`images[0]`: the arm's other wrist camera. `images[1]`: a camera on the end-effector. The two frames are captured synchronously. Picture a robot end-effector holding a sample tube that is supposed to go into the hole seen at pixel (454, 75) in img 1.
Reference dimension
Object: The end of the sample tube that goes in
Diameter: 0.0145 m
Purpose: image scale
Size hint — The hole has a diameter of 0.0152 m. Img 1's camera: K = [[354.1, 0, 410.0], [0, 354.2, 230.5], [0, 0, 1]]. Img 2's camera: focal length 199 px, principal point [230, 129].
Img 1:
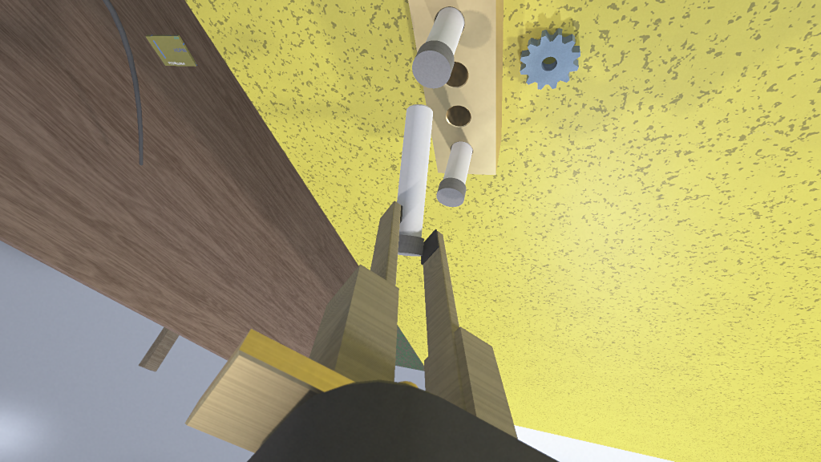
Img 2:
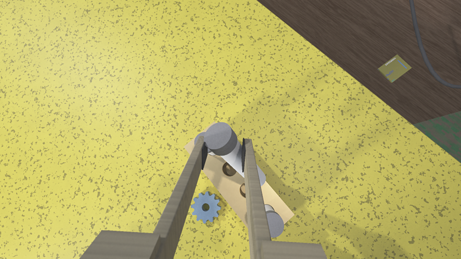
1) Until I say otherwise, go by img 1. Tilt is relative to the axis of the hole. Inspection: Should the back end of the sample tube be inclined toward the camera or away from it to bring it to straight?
The back end should be inclined 25° toward the camera.

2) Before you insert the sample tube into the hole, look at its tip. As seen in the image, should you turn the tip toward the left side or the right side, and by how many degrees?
The right side, 13 degrees

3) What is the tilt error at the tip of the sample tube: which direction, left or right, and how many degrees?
Left, 13°

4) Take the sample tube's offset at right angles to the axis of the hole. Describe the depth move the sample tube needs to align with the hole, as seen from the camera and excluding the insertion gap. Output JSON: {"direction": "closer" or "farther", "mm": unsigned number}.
{"direction": "closer", "mm": 9}

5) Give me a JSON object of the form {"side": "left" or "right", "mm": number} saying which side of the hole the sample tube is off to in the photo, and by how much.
{"side": "left", "mm": 12}

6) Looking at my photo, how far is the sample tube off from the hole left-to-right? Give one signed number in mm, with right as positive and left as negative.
-12 mm
